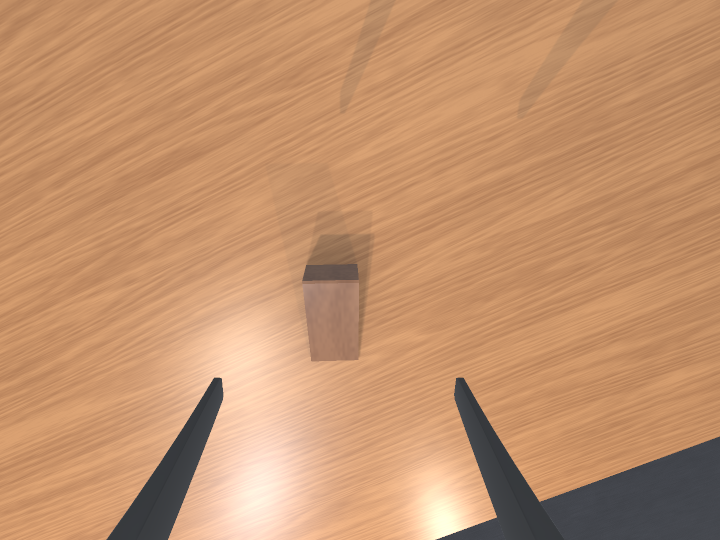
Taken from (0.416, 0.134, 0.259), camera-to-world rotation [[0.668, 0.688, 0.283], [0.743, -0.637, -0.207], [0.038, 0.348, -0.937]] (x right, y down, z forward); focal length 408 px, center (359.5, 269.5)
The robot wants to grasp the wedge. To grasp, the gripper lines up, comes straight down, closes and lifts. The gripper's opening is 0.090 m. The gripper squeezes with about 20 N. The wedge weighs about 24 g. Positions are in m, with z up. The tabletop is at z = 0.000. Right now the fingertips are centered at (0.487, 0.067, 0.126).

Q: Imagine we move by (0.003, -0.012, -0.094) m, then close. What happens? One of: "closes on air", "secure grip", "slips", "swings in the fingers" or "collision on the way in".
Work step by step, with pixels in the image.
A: Open fingertips: (255, 304) and (403, 305)
Their height above the table: 0.032 m
Way in: clear.
Between the pads: nothing. They close 0.006 m short of it.
Answer: closes on air

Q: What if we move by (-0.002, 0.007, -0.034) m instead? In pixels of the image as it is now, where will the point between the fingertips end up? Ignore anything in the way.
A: (348, 328)

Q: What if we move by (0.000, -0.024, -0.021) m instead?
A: (301, 388)

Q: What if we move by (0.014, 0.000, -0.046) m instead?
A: (360, 347)

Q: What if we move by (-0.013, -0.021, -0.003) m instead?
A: (277, 392)

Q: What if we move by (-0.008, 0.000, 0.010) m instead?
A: (324, 389)

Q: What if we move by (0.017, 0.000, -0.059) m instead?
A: (363, 338)

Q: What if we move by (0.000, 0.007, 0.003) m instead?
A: (354, 381)

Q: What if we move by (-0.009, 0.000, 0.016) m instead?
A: (321, 400)
